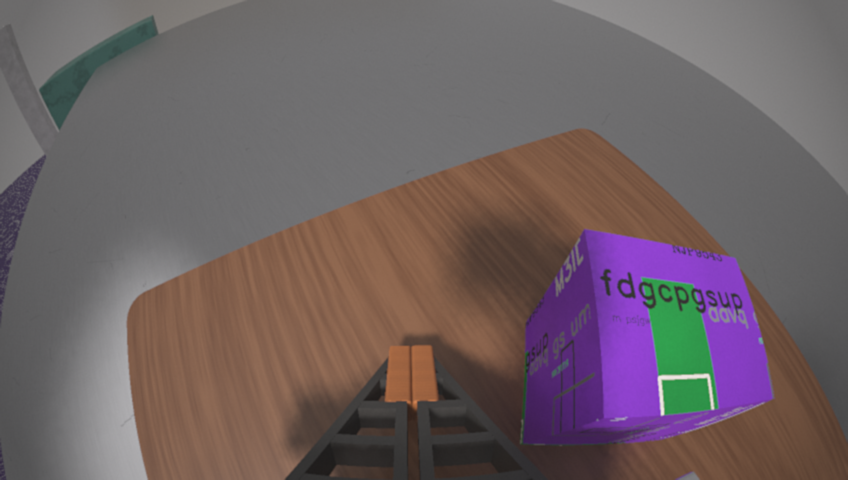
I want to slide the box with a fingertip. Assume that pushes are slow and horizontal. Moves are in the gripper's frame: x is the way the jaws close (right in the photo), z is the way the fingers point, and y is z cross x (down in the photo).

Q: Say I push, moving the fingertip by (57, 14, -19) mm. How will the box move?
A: It slides, and turns counterclockwise by about 35° (seen from above).

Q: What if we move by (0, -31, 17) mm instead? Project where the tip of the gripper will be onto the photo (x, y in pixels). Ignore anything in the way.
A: (409, 258)

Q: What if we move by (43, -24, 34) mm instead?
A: (507, 260)

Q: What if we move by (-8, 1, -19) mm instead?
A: (385, 391)

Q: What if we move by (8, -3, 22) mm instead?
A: (429, 318)

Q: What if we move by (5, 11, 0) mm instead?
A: (425, 377)
